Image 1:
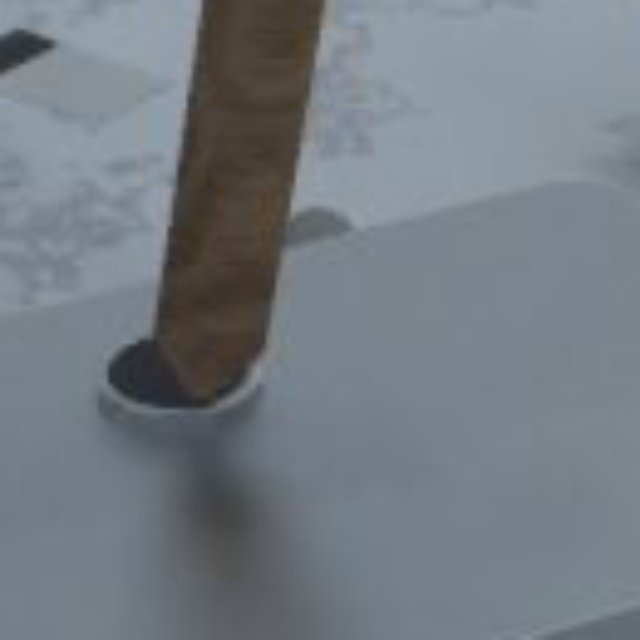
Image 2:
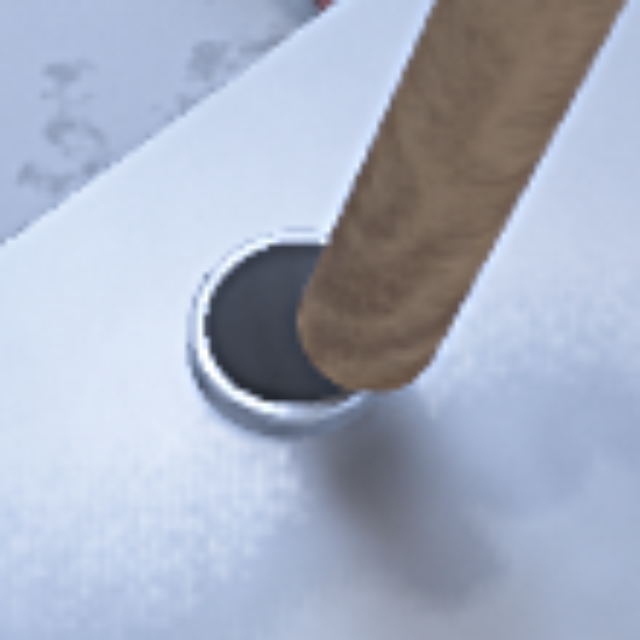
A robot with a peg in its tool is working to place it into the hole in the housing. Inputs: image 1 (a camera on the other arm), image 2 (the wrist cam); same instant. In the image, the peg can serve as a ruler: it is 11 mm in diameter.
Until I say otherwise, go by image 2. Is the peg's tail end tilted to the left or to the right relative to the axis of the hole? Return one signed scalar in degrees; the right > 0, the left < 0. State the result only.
11

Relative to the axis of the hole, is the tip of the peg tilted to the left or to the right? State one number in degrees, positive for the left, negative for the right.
11

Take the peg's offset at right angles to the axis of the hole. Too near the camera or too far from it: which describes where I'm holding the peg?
Too near the camera.

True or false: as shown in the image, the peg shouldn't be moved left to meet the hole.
False

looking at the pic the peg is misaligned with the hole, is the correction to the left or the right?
to the left
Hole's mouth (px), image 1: (177, 369)
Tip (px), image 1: (201, 390)
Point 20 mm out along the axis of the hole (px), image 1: (168, 192)
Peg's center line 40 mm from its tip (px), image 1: (258, 37)
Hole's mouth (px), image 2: (296, 320)
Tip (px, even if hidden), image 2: (349, 366)
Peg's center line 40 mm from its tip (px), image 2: (492, 75)
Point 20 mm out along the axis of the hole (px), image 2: (305, 178)
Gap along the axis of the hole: 0.0009 m
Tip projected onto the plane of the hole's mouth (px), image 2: (348, 372)
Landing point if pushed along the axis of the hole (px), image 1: (201, 398)
